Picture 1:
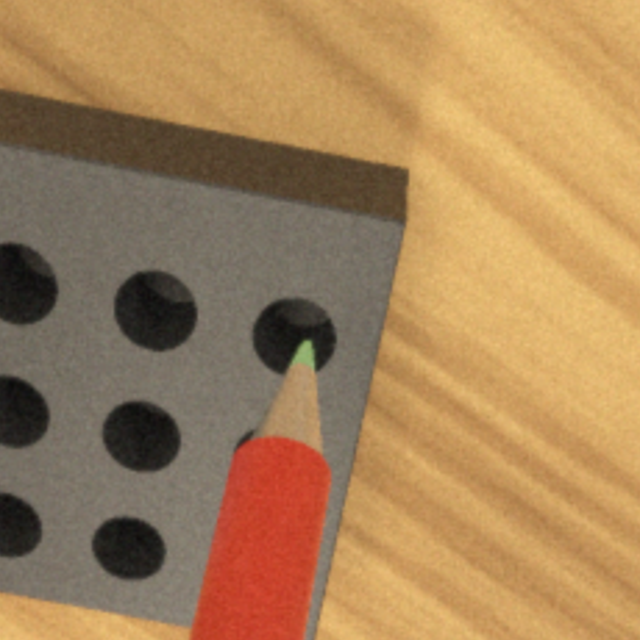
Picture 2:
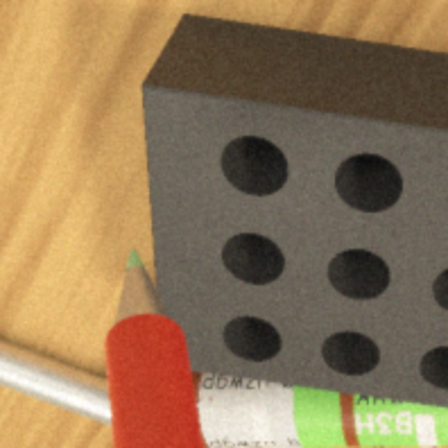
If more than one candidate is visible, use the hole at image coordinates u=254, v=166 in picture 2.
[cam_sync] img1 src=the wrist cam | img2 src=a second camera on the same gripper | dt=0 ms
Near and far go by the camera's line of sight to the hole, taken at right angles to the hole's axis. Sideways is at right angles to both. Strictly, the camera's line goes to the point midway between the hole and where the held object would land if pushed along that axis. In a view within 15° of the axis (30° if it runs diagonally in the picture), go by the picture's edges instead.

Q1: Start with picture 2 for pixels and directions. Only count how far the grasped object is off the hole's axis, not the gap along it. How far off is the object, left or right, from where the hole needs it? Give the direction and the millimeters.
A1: 11.7 mm left
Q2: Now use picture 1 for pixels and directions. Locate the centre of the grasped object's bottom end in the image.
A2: [307, 344]
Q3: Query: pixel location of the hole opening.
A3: [294, 338]
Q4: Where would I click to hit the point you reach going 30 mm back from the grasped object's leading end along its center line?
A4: [266, 545]
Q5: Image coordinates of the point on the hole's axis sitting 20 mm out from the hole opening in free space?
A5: [280, 395]
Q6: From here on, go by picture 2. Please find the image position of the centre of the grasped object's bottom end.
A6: [133, 252]
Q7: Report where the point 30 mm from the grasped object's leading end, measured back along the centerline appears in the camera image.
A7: [152, 395]
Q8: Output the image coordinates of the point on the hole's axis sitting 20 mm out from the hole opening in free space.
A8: [229, 233]
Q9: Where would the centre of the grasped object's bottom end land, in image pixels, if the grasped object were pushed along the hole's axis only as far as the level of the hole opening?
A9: [186, 144]
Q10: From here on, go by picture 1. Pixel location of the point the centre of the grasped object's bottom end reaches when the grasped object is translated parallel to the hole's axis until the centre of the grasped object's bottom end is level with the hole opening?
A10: [324, 260]
